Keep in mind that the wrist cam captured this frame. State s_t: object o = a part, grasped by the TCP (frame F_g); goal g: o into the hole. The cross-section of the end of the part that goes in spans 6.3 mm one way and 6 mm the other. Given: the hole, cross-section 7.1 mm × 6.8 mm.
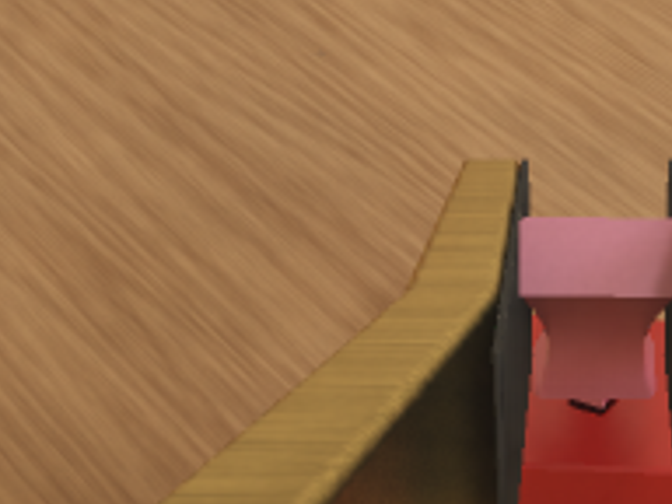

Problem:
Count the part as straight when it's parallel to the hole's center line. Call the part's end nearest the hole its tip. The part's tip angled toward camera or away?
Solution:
away

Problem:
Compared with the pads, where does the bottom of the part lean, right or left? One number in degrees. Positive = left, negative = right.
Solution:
+1

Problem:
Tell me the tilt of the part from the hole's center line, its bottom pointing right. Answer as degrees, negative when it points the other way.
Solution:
+1
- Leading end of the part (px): [594, 384]
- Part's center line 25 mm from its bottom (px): [595, 336]
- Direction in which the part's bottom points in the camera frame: [-0.01, 0.37, 0.93]
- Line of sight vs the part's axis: 12 deg
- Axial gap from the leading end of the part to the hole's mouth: 1.3 mm
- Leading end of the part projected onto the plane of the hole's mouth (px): [593, 389]
